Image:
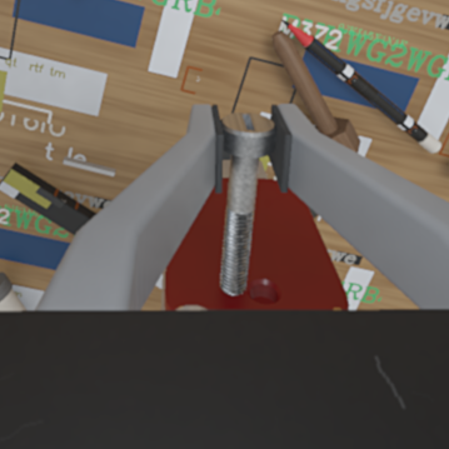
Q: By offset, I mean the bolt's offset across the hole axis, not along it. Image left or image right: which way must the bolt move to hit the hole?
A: Image right
